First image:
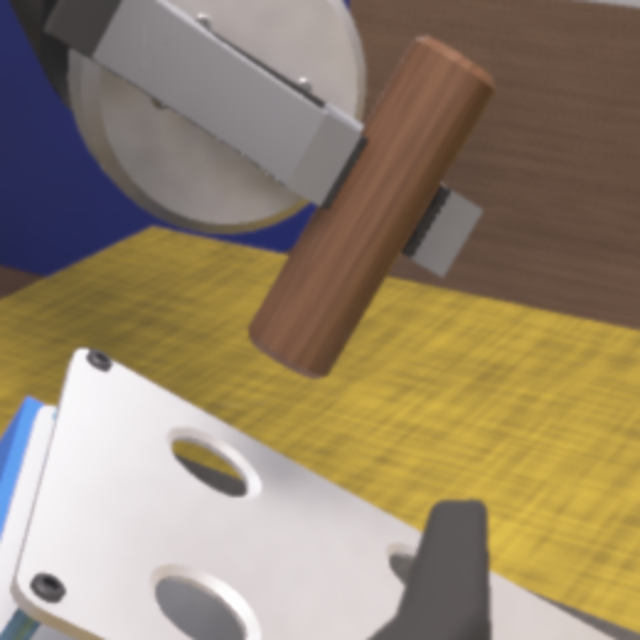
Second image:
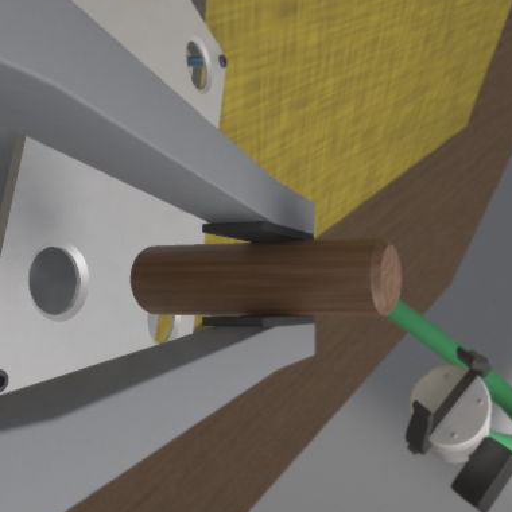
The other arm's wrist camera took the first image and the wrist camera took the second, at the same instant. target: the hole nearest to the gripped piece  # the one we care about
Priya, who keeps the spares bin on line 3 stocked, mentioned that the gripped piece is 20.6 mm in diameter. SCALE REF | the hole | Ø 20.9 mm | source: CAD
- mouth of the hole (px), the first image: [214, 462]
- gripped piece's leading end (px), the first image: [283, 359]
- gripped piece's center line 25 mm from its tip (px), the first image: [340, 262]
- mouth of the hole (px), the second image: [60, 280]
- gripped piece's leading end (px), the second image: [152, 280]
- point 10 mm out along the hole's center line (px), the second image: [92, 281]
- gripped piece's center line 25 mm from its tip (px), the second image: [225, 279]
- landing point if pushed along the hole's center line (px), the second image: [56, 279]
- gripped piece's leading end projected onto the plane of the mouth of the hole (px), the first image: [214, 458]

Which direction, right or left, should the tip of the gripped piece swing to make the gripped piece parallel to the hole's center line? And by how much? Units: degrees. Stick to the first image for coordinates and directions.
5° left

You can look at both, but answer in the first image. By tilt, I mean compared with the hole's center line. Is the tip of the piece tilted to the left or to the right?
The tip is tilted to the right.

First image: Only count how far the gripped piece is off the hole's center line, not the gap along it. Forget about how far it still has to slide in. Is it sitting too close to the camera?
No

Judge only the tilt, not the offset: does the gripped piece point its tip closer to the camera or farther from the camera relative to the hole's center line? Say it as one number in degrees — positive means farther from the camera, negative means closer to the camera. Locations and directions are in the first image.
-12

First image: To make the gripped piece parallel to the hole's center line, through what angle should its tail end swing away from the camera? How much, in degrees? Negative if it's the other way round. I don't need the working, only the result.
-12

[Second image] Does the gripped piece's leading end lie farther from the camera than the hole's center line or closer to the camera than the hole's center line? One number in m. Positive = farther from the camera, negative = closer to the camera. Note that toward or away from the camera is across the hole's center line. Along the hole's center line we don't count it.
-0.0018
